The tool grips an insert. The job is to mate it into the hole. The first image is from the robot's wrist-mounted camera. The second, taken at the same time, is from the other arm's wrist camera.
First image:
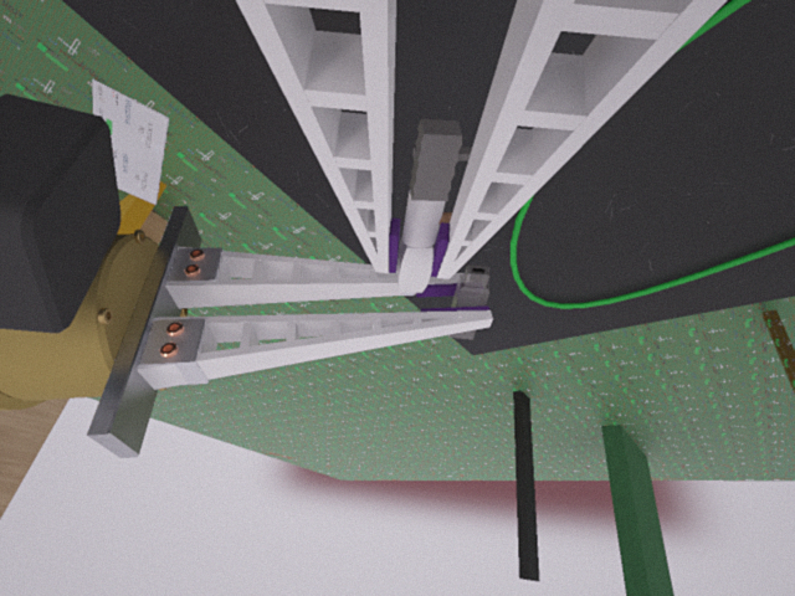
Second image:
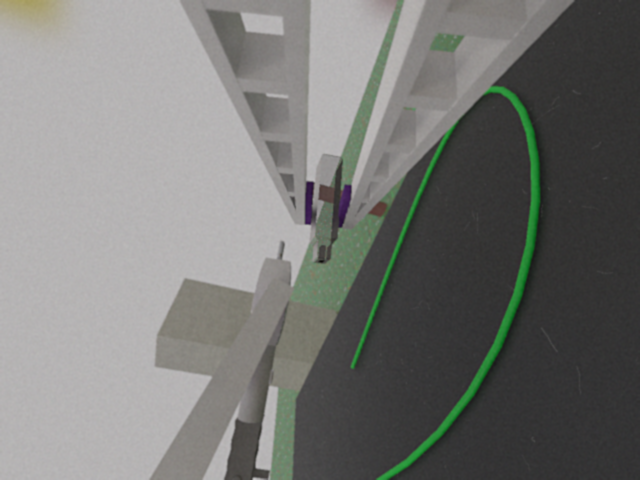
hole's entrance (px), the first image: (478, 270)
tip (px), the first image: (407, 294)
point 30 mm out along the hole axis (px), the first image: (499, 202)
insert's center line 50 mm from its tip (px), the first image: (433, 167)
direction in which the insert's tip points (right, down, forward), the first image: [-0.10, 0.57, 0.81]
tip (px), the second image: (282, 242)
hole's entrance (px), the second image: (321, 261)
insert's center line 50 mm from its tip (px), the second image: (244, 453)
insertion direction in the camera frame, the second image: [0.08, -0.95, 0.29]
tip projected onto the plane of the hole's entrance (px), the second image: (283, 234)
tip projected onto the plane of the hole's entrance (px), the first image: (407, 298)

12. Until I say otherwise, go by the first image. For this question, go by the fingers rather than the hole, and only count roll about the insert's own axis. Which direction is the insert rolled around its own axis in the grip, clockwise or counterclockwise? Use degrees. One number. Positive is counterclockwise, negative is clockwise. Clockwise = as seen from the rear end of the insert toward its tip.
8.6

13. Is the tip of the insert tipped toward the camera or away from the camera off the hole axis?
away

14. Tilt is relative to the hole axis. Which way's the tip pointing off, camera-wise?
Away from the camera.

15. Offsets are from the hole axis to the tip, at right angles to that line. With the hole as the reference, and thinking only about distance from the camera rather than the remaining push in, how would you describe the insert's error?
Closer to the camera than the target

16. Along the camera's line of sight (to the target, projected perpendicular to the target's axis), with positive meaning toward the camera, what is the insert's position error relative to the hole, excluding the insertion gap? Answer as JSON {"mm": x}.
{"mm": 19.5}

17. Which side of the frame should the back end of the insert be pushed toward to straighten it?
Left

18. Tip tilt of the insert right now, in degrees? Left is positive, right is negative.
+3.0°
